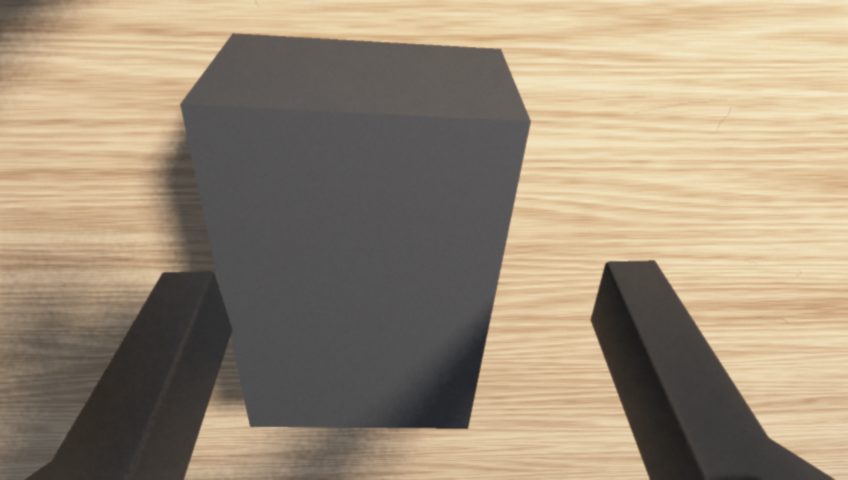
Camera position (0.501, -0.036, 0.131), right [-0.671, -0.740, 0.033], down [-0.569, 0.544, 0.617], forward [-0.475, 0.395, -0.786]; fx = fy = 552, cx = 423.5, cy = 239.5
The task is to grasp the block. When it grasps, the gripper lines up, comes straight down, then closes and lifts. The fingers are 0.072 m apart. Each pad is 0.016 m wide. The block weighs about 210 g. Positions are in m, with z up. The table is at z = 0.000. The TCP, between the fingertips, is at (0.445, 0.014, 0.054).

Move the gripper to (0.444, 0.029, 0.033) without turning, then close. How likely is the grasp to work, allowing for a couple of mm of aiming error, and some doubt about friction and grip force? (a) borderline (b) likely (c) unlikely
b
